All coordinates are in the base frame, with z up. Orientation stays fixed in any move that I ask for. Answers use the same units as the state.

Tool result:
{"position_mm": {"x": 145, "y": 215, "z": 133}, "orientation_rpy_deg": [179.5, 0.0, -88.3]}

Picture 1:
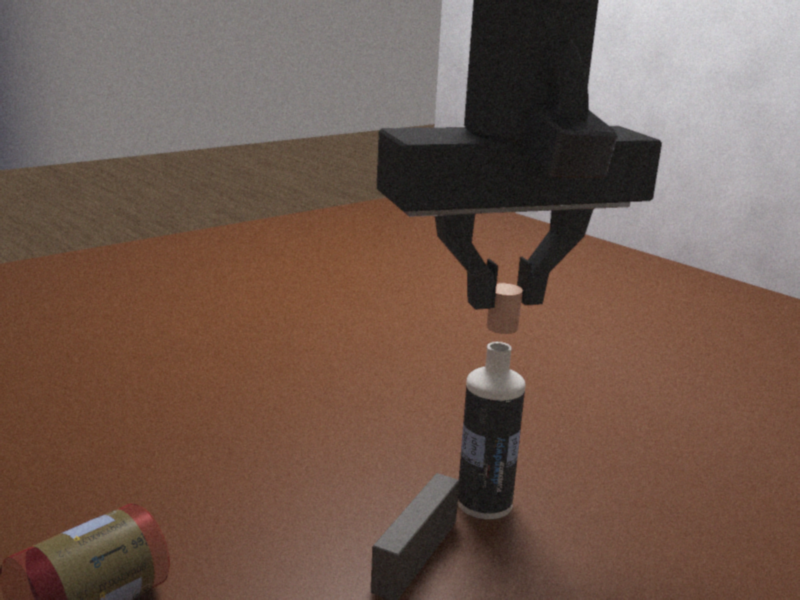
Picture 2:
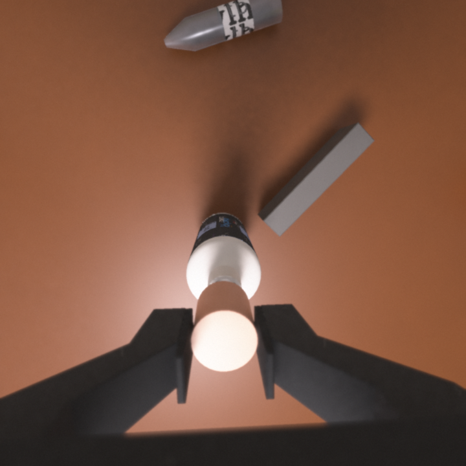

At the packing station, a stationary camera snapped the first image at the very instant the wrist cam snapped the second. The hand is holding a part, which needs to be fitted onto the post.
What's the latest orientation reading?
[179.5, 0.0, -88.3]
